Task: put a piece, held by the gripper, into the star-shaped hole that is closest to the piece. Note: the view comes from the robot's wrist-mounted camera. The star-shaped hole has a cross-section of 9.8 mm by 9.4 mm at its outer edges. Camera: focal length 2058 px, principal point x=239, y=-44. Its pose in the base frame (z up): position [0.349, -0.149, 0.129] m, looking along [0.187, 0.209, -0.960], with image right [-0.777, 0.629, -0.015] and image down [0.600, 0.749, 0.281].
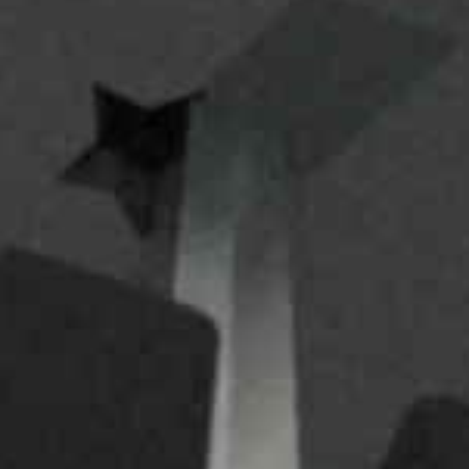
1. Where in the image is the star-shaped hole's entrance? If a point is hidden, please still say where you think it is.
x=146, y=157
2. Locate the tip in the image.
x=234, y=157
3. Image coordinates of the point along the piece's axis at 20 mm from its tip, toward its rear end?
x=230, y=313
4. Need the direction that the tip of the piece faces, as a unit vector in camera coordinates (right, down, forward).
[0.01, -0.25, 0.97]
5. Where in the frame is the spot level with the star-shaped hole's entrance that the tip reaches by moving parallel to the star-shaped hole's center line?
x=234, y=156
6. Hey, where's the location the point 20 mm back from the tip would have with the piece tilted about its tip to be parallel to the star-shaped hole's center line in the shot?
x=226, y=326
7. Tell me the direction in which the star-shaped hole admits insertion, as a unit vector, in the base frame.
[0.00, 0.00, -1.00]
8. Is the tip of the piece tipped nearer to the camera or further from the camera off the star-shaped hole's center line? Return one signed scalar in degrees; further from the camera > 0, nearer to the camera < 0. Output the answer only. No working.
2
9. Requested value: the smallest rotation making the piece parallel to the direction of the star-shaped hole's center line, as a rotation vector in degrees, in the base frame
[-1, 1, 0]
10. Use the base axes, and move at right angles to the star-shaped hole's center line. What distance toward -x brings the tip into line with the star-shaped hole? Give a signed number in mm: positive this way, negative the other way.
-3.8
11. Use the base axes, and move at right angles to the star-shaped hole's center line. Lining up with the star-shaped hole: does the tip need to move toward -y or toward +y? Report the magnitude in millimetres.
2.9 mm -y
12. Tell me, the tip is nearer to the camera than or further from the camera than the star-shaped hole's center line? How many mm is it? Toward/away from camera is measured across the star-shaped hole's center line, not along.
0.6 mm nearer
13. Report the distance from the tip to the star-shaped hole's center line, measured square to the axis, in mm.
4.8
